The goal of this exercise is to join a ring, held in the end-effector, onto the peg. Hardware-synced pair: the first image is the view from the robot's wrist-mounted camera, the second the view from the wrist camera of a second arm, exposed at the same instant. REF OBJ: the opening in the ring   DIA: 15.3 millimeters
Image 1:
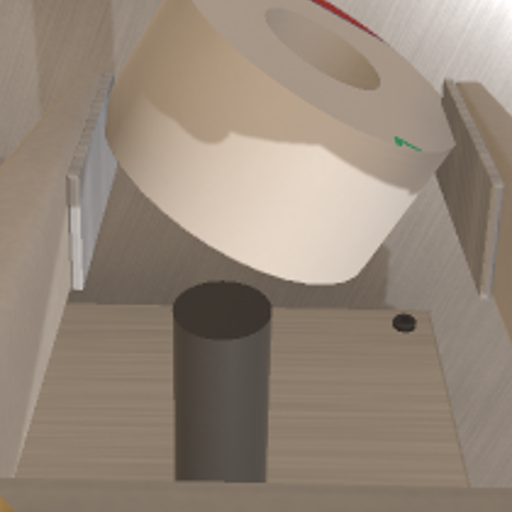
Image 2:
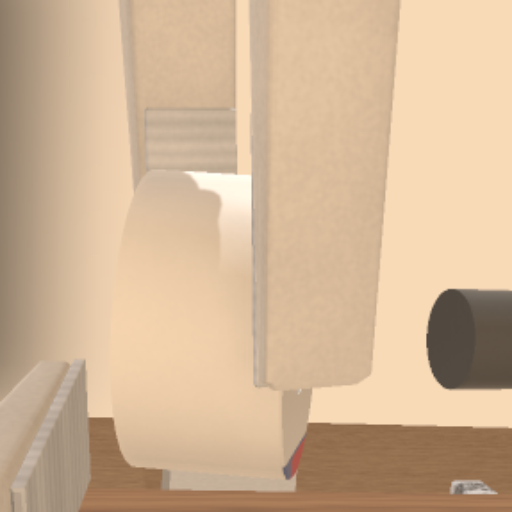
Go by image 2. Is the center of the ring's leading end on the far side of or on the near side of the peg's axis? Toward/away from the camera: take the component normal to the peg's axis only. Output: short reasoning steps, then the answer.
Image 2: leading end at (303, 331), peg at (450, 339)
Image 1: leading end at (236, 178), peg at (222, 309)
Let g be the gap along the axis, d the offset away from image 2's camera, and s the offset downward in image 2
s ≈ -0.7 mm
In image 2 it looks 17.7 mm out along the axis: 0.88 g + 0.48 d = 17.7
In image 1 it looks 1.6 mm across the axis (right is positive): 0.99 d - 0.13 s = 1.6
Solving: g = 19.3 mm, d = 1.5 mm
So: far side
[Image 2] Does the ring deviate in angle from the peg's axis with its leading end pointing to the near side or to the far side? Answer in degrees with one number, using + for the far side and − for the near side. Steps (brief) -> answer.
If it were straight, the ring would be seen about 67° from end-on
It's seen about 96° from end-on
Its rear end leans 96 - 67 = 29° to the far side, so its leading end points to the near side
So: -29
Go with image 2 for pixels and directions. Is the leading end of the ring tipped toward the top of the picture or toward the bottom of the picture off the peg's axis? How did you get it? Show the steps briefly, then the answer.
Leading end at (303, 331)
10 mm back along its center line: (222, 325)
If it were straight, that would be at (225, 330)
The difference has a component of 5.2 px toward the top of the picture
At about 8.35 px/mm, that's 5.2 / 8.35 = 0.6 mm
Its rear end leans asin(0.6 / 10) = 3° that way, so its leading end points toward the bottom of the picture
So: down
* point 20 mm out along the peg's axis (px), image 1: (223, 170)
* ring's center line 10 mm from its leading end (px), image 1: (280, 112)
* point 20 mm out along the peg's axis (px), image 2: (303, 337)
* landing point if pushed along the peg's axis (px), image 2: (444, 333)
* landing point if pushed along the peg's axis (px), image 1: (234, 312)
